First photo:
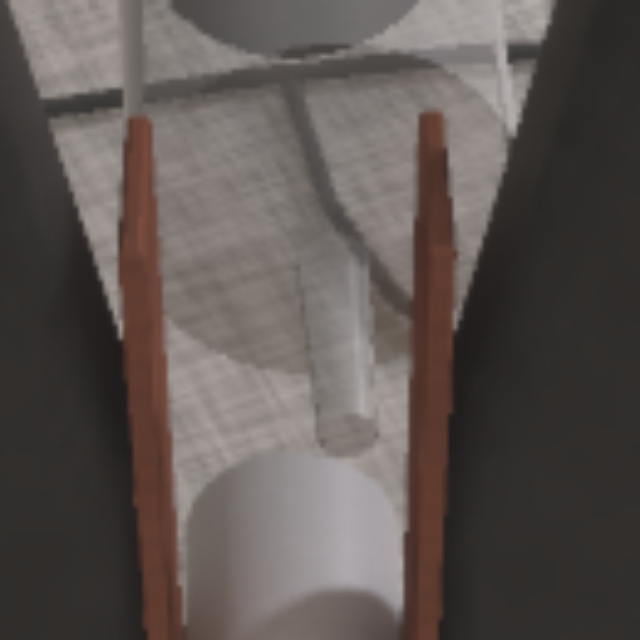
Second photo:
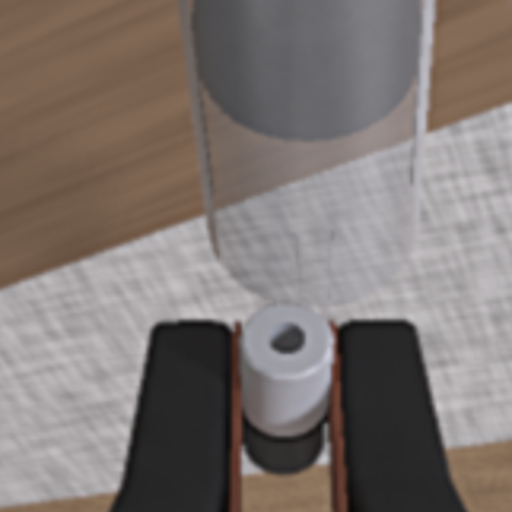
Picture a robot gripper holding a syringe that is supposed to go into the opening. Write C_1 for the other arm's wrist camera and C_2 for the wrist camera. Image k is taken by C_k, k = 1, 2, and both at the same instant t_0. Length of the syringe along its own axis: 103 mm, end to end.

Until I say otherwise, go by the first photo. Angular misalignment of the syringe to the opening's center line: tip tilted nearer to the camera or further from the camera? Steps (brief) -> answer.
Tip at [348, 436]
20 mm back along its center line: [321, 151]
If it were straight, that would be at [339, 166]
The difference has a component of 16.4 px nearer to the camera
At about 16.54 px/mm, that's 16.4 / 16.54 = 1.0 mm
Its rear end leans asin(1.0 / 20) = 3° that way, so its tip points further from the camera
Final answer: Further
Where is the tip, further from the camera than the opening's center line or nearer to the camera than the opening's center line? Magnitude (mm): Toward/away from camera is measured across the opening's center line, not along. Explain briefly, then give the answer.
The first photo: tip at [348, 436], opening at [291, 528]
The second photo: tip at [315, 296], opening at [286, 338]
Let g be the gap along the axis, d the offset away from the first photo's camera, and s the offset to the right in the first photo
s ≈ 2.9 mm
In the first photo it looks 4.3 mm out along the axis: 0.71 g - 0.71 d + 0.01 s = 4.3
In the second photo it looks 4.5 mm out along the axis: 0.54 g + 0.84 d + 0.02 s = 4.5
Solving: g = 6.9 mm, d = 0.9 mm
Final answer: Further, 0.9 mm
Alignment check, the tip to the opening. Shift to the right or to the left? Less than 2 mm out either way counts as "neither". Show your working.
Tip at [348, 436], opening at [291, 528]
Gap along the axis ≈ 6.9 mm
Pushed straight in, it lands at [351, 539]
Its miss has a component of 60.0 px to the right
Scale that way ≈ 20.66 px/mm
Offset = 60.0 / 20.66 = 2.9 mm
Final answer: Left
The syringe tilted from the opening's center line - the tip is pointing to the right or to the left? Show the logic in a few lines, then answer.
Tip at [348, 436]
20 mm back along its center line: [321, 151]
If it were straight, that would be at [339, 166]
The difference has a component of 18.5 px to the left
At about 18.64 px/mm, that's 18.5 / 18.64 = 1.0 mm
Its rear end leans asin(1.0 / 20) = 3° that way, so its tip points to the right
Final answer: Right
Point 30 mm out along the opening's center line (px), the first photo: [284, 116]
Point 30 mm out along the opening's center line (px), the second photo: [292, 164]
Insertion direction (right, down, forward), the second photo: [-0.05, 0.63, 0.78]
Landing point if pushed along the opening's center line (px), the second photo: [313, 332]
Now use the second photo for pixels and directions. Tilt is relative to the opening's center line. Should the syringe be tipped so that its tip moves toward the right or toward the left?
Its tip should move toward the left.
